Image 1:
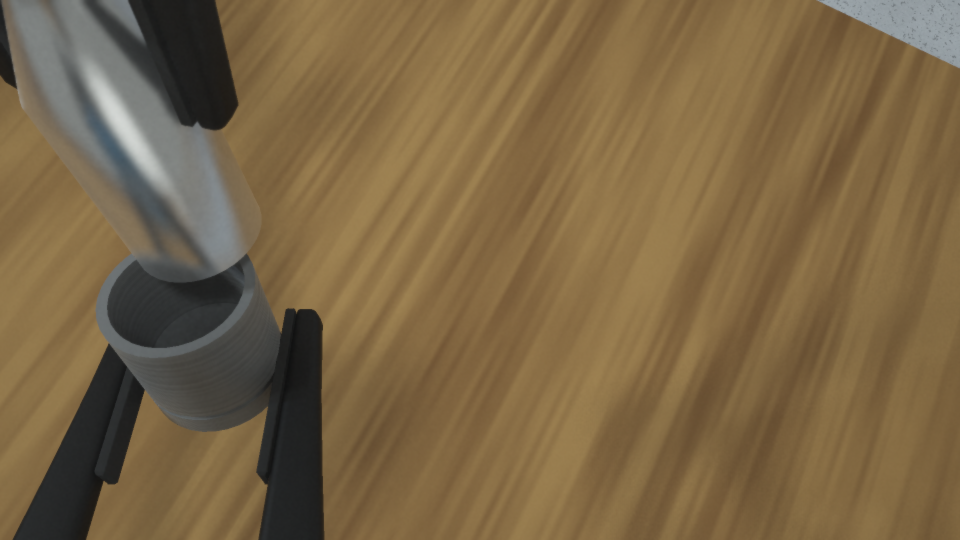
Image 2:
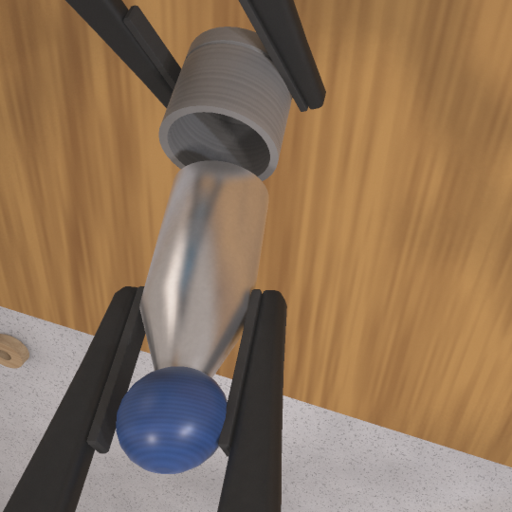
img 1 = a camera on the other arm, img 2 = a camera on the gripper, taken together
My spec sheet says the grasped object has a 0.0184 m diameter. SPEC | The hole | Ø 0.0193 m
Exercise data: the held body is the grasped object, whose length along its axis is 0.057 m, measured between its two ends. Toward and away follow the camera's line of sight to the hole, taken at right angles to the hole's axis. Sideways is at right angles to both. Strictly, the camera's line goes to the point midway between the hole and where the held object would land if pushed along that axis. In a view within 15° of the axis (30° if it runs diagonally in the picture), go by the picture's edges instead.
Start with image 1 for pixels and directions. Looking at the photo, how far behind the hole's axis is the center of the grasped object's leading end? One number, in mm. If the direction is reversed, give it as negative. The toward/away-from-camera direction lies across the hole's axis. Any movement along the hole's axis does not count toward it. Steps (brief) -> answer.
Image 1: leading end at [200, 233], hole at [176, 291]
Image 2: leading end at [222, 191], hole at [219, 149]
Let g be the gap along the axis, d the offset away from image 1's camera, and s the offset to the right in image 1
s ≈ 6.5 mm
In image 1 it looks 5.9 mm out along the axis: 0.67 g + 0.74 d - 0.03 s = 5.9
In image 2 it looks 2.7 mm across the axis (right is positive): 0.96 d - 0.28 s = 2.7
Solving: g = 3.9 mm, d = 4.7 mm
=> 4.7
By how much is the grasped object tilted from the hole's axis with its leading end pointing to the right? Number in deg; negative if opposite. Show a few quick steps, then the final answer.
Leading end at [200, 233]
30 mm back along its center line: [97, 65]
If it were straight, that would be at [118, 61]
The difference has a component of 20.0 px to the left
At about 9.35 px/mm, that's 20.0 / 9.35 = 2.1 mm
Its back end leans asin(2.1 / 30) = 4° that way, so its leading end points to the right
=> 4
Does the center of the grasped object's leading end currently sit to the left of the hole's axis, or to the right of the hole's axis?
Right
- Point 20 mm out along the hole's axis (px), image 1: [121, 195]
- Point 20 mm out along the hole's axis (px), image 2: [195, 231]
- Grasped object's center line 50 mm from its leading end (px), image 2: [172, 427]
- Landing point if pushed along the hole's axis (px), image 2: [226, 176]
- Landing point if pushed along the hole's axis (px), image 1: [208, 251]
